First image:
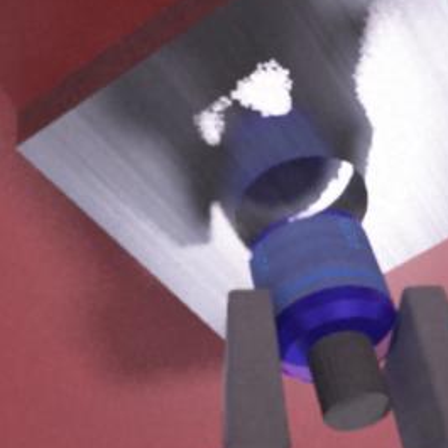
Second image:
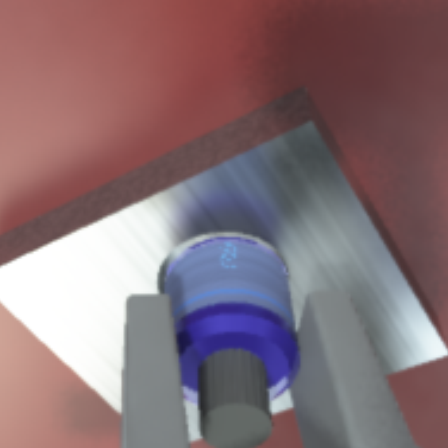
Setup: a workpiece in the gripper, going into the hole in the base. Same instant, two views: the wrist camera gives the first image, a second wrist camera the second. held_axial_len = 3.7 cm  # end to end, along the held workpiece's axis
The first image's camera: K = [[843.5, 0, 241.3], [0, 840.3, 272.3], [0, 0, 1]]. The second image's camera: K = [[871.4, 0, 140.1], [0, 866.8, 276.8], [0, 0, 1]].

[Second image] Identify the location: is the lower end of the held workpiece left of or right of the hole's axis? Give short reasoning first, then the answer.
Leading end at (225,278), hole at (222,281)
Gap along the axis ≈ 4.0 mm
Pushed straight in, it lands at (224,264)
Its miss has a component of 3.2 px right
Scale that way ≈ 5.24 px/mm
Offset = 3.2 / 5.24 = 0.6 mm
Answer: right

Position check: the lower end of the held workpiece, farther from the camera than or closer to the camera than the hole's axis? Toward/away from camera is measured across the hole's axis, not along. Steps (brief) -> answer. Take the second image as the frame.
The second image: leading end at (225,278), hole at (222,281)
The first image: leading end at (305,244), hole at (302,212)
Let g be the gap along the axis, d the offset away from the second image's camera, and s the offset to the right in the second image
s ≈ 0.6 mm
In the second image it looks -0.5 mm out along the axis: 0.7 g + 0.71 d = -0.5
In the first image it looks 5.9 mm out along the axis: 0.67 g - 0.73 d - 0.14 s = 5.9
Solving: g = 3.9 mm, d = -4.6 mm
Answer: closer

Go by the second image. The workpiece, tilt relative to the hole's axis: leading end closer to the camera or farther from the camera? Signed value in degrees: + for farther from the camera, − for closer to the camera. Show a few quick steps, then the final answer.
Leading end at (225,278)
30 mm back along its center line: (233,396)
If it were straight, that would be at (234,407)
The difference has a component of 10.7 px closer to the camera
At about 3.79 px/mm, that's 10.7 / 3.79 = 2.8 mm
Its back end leans asin(2.8 / 30) = 5° that way, so its leading end points farther from the camera
Answer: +5
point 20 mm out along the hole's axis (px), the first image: (328,286)
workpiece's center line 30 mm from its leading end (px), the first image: (347,377)
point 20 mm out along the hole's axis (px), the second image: (227,360)
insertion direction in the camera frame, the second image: [0.02, -0.70, 0.72]
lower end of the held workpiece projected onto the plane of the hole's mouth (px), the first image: (301,231)

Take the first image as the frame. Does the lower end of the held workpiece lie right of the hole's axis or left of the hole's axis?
left

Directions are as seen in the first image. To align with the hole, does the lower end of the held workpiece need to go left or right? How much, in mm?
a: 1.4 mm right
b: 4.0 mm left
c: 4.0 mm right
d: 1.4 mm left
a
